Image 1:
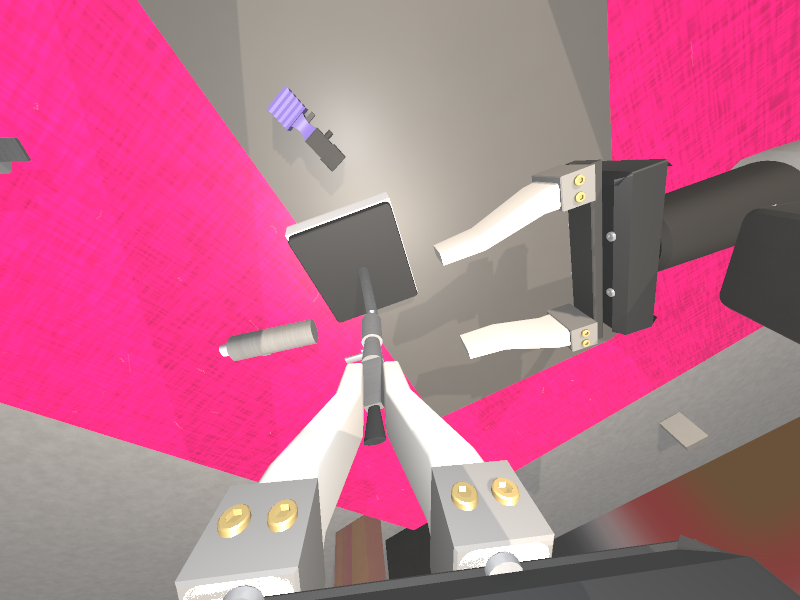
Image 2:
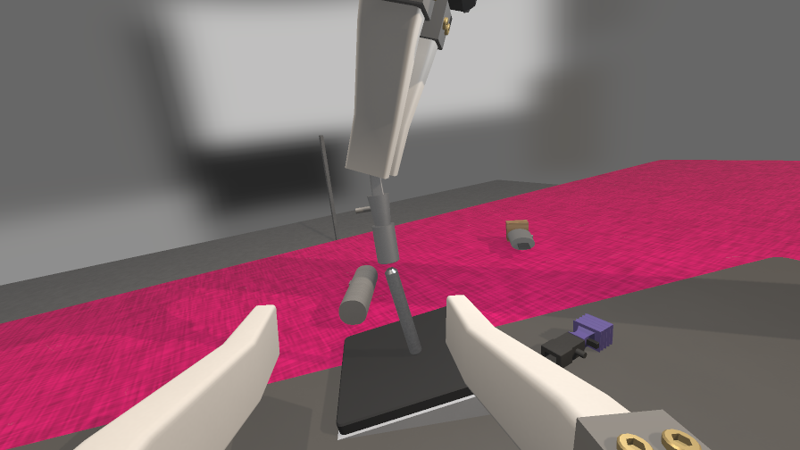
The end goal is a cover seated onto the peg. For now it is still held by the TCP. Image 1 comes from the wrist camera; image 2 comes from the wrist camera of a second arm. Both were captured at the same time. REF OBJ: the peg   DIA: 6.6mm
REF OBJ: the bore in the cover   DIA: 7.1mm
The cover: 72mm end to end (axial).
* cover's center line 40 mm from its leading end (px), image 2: (375, 180)
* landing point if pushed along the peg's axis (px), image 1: (370, 315)
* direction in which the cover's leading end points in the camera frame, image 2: [0.15, 0.97, 0.17]
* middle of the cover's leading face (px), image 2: (388, 260)
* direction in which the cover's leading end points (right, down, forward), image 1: [-0.10, -0.55, 0.83]
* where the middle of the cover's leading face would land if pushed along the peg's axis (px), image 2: (390, 267)
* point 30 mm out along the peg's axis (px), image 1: (380, 355)
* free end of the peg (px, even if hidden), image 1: (372, 315)
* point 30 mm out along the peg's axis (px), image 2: (372, 212)
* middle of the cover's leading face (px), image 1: (371, 320)
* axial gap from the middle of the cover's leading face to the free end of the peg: 3.8 mm
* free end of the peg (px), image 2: (390, 268)
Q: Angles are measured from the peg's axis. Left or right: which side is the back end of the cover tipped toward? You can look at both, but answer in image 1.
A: Left
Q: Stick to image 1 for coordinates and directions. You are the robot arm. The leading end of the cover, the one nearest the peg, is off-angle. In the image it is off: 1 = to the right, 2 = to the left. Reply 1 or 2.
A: 1
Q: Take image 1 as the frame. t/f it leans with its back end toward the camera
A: true
